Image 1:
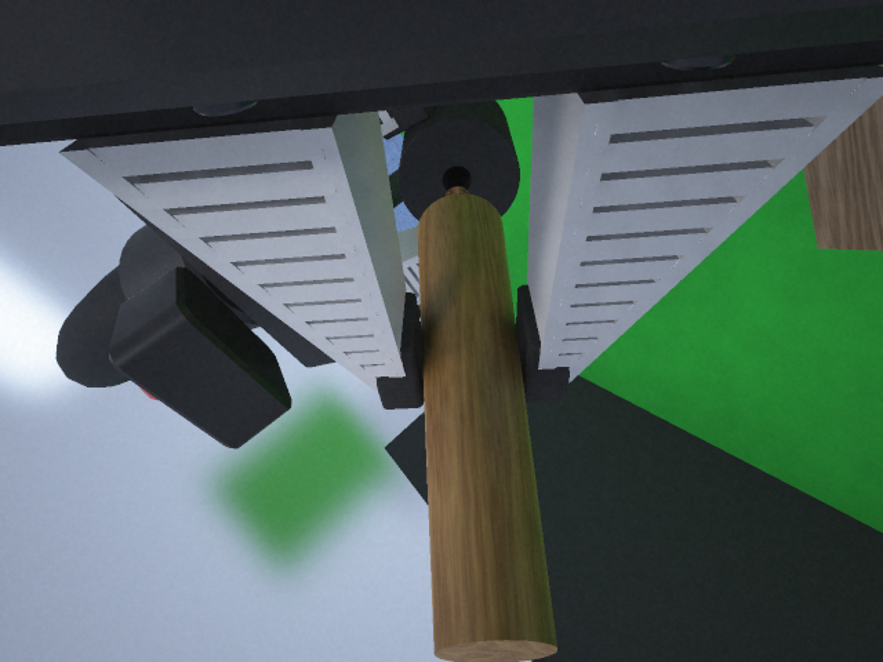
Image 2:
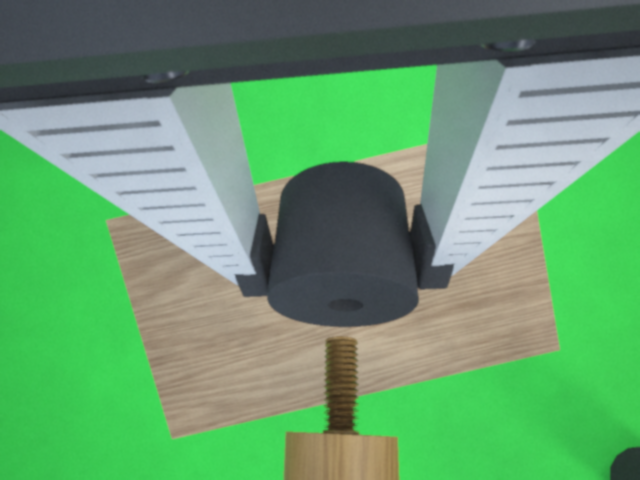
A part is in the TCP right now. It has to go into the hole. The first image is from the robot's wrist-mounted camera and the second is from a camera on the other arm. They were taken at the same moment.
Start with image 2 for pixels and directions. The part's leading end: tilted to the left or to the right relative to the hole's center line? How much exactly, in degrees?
0°
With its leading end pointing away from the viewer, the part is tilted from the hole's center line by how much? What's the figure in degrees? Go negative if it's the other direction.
-1
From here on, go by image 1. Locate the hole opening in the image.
[457, 180]
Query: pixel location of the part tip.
[457, 198]
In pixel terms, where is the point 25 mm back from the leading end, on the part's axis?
[461, 245]
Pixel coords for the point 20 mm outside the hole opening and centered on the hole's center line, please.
[458, 213]
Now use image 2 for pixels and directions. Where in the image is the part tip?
[341, 340]
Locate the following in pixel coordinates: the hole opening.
[345, 305]
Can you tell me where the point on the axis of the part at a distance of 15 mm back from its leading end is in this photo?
[341, 411]
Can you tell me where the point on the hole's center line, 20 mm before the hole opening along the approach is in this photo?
[346, 392]
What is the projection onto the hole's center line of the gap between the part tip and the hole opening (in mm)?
8.8
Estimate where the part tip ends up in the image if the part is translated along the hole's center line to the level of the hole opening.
[341, 304]
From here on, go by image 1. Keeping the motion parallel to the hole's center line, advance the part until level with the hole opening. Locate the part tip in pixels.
[456, 184]
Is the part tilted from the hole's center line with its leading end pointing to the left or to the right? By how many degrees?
1° left
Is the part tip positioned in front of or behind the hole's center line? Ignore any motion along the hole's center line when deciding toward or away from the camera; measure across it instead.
Behind
